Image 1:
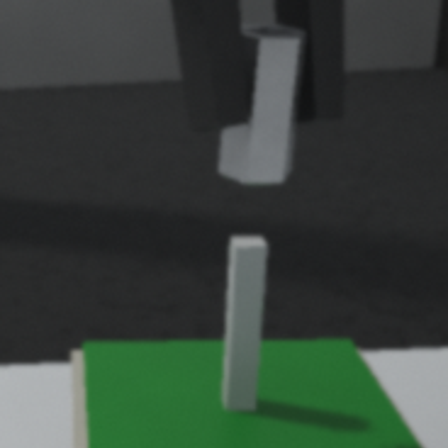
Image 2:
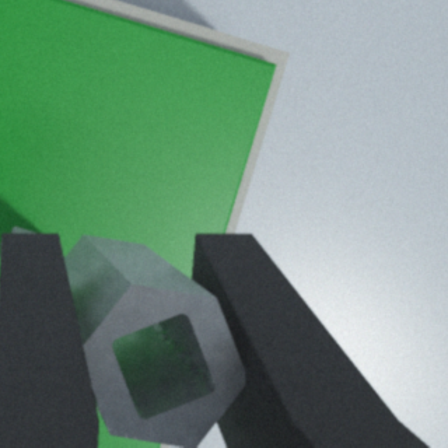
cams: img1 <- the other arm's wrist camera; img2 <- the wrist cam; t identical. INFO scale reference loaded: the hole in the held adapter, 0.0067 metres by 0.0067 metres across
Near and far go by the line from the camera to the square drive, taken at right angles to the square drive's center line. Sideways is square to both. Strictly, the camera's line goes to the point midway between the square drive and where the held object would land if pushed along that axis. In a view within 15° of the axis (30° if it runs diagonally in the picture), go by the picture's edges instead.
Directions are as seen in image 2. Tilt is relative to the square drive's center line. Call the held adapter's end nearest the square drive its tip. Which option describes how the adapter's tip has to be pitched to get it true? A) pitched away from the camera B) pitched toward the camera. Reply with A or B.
B

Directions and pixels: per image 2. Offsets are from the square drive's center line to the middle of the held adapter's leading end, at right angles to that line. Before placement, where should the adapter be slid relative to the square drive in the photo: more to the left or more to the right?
It should be slid more to the left.

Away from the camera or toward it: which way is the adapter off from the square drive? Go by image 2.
toward

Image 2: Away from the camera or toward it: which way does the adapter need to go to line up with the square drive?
away

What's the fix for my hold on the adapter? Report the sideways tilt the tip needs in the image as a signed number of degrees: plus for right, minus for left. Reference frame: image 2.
2.3°

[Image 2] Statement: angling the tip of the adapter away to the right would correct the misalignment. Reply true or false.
true
